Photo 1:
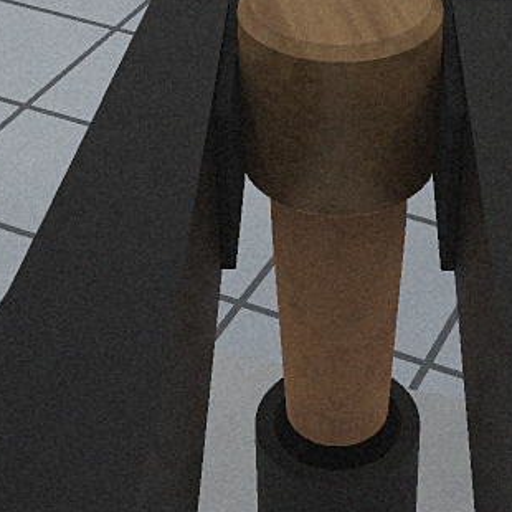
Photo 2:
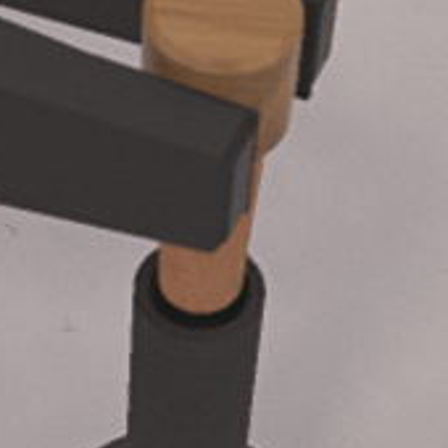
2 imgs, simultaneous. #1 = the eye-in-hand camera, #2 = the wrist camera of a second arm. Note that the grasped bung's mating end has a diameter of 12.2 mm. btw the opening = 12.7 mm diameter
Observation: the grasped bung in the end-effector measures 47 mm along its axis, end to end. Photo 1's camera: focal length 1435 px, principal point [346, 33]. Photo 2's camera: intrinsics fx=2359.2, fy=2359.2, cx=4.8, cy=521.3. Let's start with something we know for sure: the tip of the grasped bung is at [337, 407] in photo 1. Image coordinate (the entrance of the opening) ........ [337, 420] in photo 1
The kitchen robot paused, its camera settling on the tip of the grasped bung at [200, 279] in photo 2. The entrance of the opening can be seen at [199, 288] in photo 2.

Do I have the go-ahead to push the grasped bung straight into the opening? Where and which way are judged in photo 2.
Yes. It's lined up and straight, so push it straight in.
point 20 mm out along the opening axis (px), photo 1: [338, 265]
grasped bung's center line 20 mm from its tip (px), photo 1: [338, 250]
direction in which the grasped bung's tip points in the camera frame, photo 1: [-0.01, 0.86, 0.51]
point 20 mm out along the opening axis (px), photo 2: [208, 182]
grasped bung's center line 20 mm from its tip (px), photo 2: [209, 172]
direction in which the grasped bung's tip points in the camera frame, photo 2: [0.02, 0.53, 0.85]
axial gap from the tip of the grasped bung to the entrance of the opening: 1.8 mm
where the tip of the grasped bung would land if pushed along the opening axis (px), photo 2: [199, 288]
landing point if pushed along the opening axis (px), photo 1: [337, 420]
